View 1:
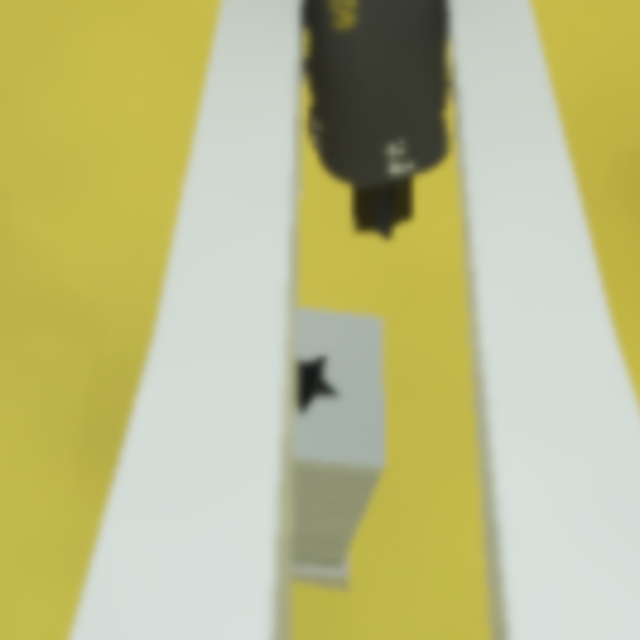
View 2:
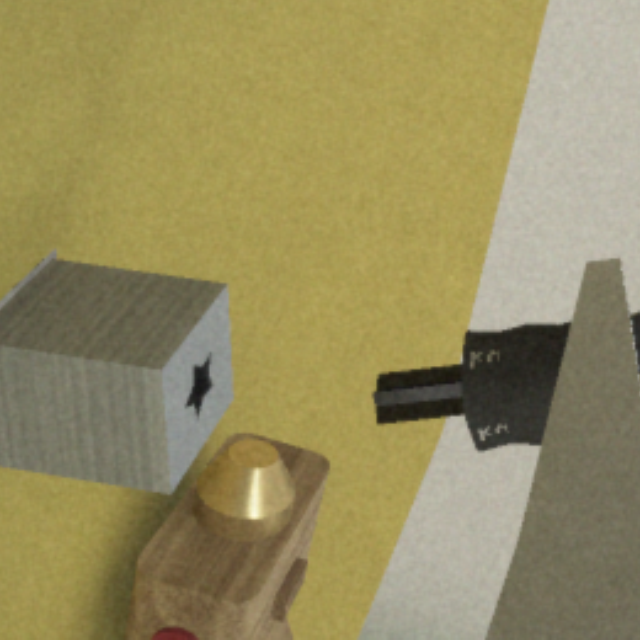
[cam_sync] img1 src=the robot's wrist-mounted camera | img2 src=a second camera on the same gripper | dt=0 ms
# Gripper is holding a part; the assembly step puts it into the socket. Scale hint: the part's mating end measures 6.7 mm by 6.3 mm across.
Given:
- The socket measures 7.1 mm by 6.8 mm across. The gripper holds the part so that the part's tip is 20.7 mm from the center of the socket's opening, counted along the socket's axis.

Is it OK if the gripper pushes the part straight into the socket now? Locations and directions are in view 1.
No. Tilt the part's rear end 14 deg to the right and 3 deg nearer to the camera, pivoting on its tip. Roll it 17 deg clockwise, as seen from its rear end. Shift the part 2.1 mm to the left and 8.1 mm nearer to the camera. Then slide it straight in.
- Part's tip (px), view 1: (380,220)
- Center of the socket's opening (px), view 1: (303,380)
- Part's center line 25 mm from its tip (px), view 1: (375,40)
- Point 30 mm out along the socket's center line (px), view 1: (358,219)
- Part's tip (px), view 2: (379,401)
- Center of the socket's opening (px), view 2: (200,385)
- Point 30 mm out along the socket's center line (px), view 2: (435,421)
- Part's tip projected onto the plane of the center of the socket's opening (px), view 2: (225,378)
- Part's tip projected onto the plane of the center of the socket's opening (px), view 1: (341,328)
